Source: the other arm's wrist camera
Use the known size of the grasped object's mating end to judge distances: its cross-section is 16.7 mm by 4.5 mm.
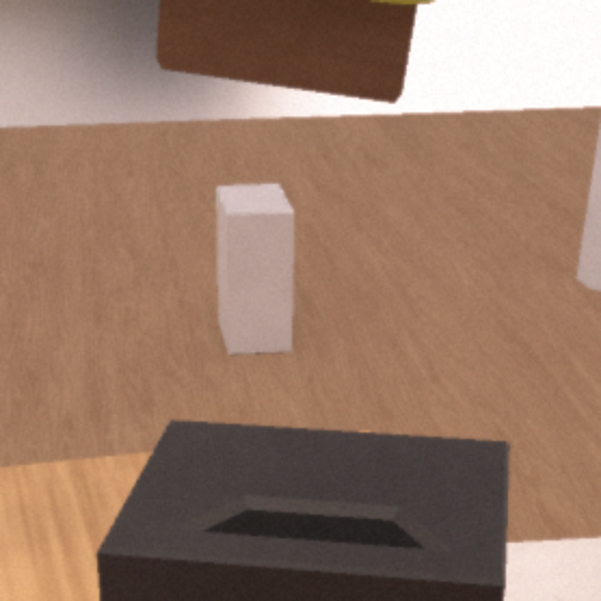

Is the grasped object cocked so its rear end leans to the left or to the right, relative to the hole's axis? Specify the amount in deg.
6° right
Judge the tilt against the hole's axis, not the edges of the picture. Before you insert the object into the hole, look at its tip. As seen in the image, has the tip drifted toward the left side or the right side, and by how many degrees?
The left side, 6 degrees
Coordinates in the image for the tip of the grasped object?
(281, 81)
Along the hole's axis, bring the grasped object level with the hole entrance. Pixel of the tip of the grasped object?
(275, 453)
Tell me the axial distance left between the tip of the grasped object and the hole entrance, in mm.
26.9
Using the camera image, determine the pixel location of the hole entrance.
(315, 519)
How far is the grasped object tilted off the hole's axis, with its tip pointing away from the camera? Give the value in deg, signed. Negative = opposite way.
0
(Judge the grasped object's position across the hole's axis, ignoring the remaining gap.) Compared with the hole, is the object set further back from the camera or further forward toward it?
Further back
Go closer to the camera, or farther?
Closer.
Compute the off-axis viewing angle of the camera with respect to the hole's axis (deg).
64
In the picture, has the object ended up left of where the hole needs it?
Yes
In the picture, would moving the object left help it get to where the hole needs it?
No
